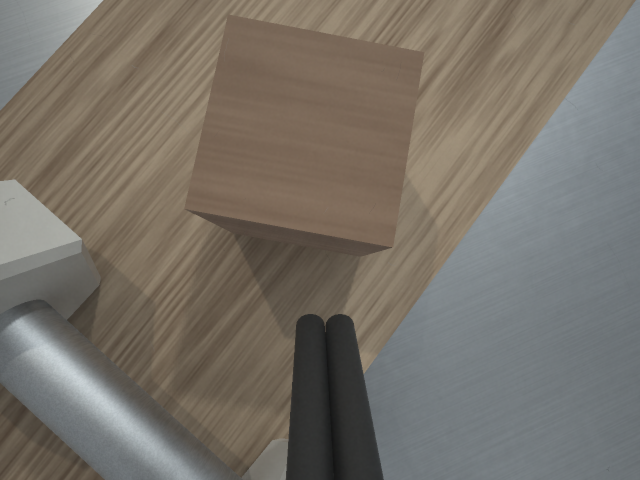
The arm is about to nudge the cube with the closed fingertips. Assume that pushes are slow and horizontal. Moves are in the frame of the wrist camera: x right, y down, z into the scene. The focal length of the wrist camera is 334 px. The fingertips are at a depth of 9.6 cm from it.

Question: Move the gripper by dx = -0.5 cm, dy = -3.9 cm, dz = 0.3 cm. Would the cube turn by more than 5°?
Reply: No

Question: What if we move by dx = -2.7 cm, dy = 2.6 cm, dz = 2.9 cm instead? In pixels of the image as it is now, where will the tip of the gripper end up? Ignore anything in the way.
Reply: (250, 382)

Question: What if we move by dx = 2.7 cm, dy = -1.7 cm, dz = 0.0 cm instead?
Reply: (419, 277)

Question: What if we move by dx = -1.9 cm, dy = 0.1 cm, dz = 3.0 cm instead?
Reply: (272, 316)
